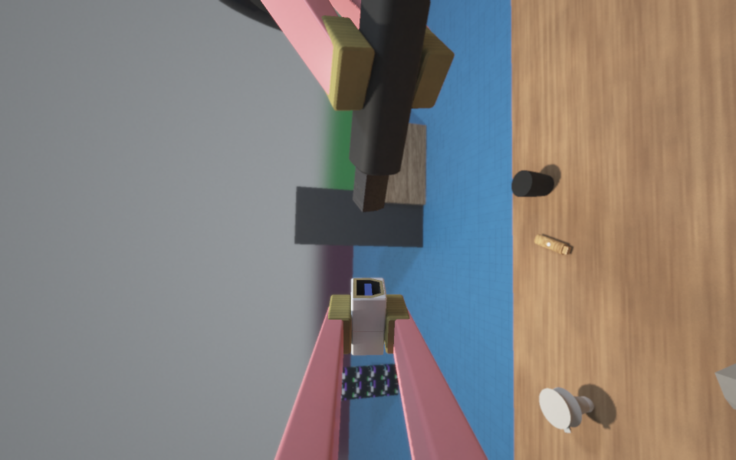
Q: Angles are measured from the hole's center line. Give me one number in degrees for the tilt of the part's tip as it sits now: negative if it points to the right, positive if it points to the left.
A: +5°
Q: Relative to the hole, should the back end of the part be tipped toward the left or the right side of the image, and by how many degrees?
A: Toward the left side, 5 degrees
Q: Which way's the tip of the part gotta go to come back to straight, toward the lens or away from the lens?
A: Toward
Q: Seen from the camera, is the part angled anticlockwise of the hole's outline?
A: Yes
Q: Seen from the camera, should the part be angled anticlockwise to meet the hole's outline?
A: No
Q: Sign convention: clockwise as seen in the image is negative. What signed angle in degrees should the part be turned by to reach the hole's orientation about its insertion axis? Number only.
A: -21
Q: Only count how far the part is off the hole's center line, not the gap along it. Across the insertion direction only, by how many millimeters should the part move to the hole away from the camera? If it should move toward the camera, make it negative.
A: -5 mm
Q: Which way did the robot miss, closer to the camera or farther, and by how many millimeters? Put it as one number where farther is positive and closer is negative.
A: +5 mm
